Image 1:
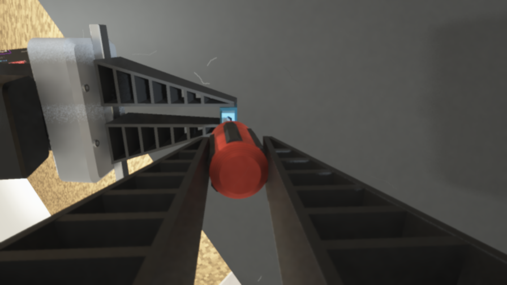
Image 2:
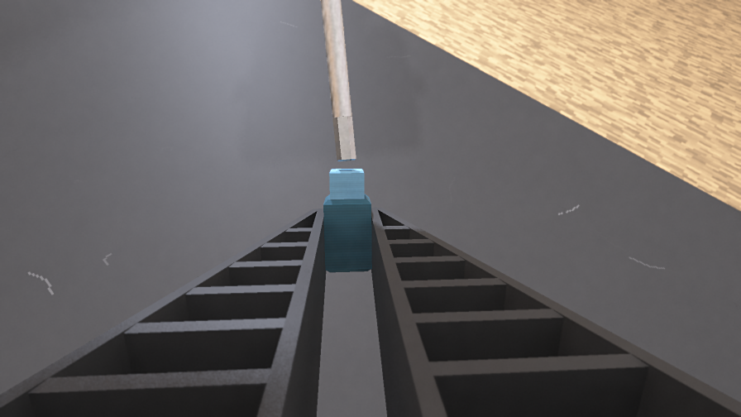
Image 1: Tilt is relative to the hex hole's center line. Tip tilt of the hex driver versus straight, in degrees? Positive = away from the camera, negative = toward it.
+5°

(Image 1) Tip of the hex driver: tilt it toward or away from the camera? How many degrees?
Toward, 5°

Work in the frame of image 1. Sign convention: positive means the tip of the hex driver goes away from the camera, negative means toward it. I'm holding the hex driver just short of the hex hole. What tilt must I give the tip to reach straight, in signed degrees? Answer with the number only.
-5

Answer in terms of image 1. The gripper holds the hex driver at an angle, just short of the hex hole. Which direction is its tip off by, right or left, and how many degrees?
Left, 4 degrees

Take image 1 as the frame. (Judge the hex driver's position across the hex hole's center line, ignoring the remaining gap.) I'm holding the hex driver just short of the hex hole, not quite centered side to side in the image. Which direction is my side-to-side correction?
Rightward.

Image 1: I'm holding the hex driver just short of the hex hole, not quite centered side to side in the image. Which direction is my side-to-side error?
Leftward.
